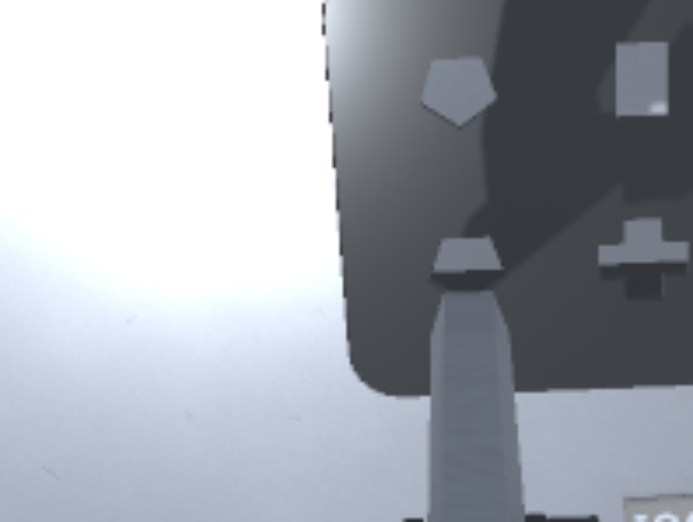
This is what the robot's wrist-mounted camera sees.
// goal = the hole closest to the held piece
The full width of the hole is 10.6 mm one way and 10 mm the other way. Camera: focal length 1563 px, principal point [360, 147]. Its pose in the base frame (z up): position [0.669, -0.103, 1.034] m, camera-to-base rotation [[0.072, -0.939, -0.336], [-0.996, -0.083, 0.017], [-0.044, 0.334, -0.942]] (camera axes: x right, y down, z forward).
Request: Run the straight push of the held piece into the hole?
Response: Yes. It's lined up and straight, so push it straight in.

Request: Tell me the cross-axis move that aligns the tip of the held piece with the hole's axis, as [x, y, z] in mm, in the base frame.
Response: [0.1, -0.1, 0.0]

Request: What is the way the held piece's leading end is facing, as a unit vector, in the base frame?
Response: [0.00, -0.01, -1.00]

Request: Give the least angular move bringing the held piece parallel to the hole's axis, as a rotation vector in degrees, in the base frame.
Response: [0, 0, 0]

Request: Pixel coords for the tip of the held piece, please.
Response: [469, 322]

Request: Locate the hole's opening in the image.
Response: [467, 268]

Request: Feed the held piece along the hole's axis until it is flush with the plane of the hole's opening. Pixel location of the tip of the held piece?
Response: [466, 269]
